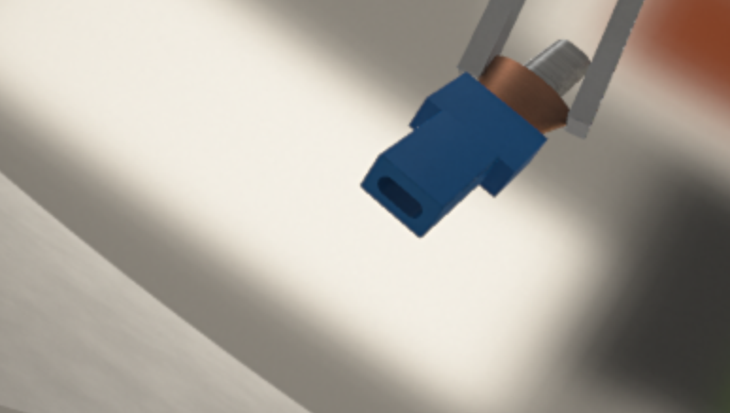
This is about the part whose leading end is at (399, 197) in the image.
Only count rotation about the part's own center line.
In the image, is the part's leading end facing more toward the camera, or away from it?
toward

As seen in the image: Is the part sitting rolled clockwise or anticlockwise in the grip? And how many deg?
clockwise, 14 degrees
